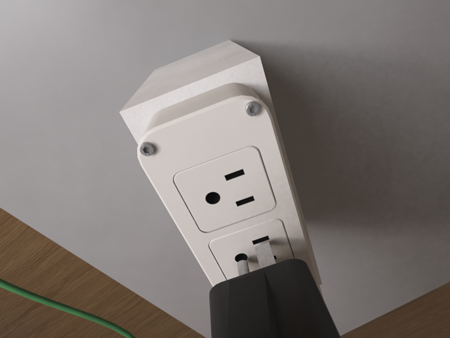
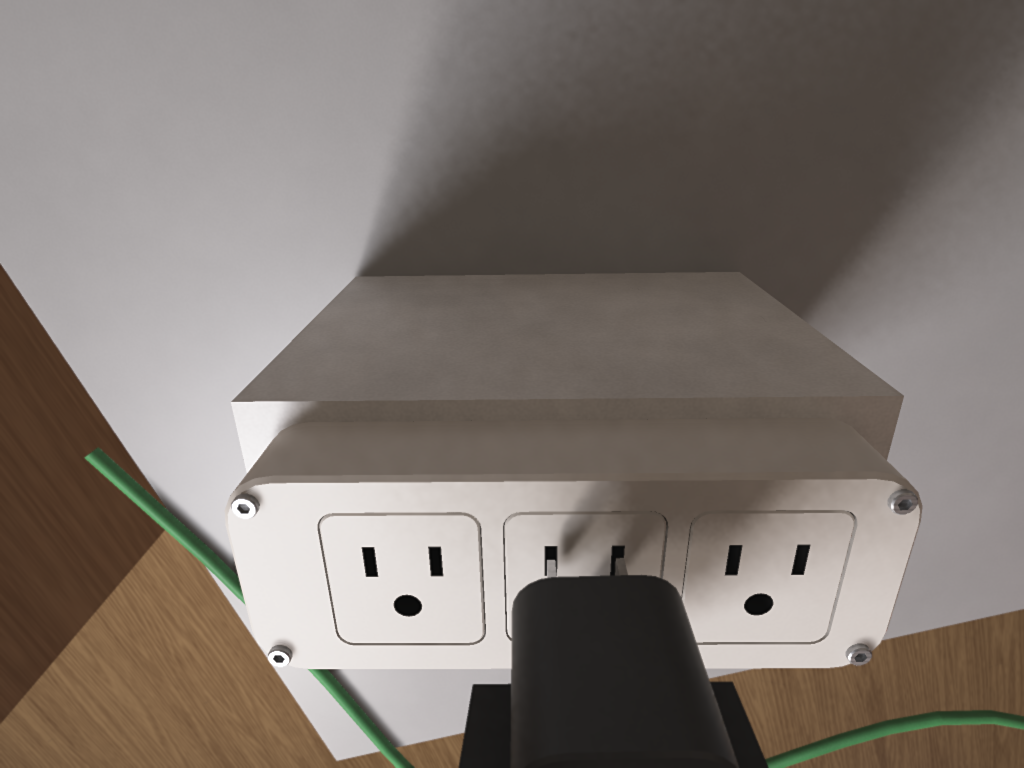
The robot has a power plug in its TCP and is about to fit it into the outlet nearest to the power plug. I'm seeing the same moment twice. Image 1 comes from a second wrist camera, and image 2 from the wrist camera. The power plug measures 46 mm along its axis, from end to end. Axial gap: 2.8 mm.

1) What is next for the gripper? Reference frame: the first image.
It's lined up and straight, so guide it straight in.
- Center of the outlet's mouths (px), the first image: (253, 253)
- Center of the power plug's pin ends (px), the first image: (254, 258)
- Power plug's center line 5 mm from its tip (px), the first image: (257, 268)
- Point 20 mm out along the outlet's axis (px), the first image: (263, 293)
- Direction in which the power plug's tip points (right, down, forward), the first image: [-0.10, -0.49, 0.87]
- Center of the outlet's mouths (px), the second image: (583, 582)
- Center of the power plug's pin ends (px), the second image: (584, 592)
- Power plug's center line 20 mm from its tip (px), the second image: (597, 681)
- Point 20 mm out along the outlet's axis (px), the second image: (594, 666)
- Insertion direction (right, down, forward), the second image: [0.01, -0.41, 0.91]
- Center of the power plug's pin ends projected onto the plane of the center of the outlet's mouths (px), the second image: (583, 581)
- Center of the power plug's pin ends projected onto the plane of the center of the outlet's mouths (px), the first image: (253, 253)
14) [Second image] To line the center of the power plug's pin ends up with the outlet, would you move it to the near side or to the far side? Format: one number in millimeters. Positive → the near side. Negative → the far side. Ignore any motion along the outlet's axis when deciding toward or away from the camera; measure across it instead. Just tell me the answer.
0.0
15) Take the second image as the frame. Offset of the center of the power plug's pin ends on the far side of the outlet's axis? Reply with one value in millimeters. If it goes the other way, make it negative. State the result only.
0.0
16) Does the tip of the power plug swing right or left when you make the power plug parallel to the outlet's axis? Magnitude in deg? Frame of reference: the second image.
1 deg right
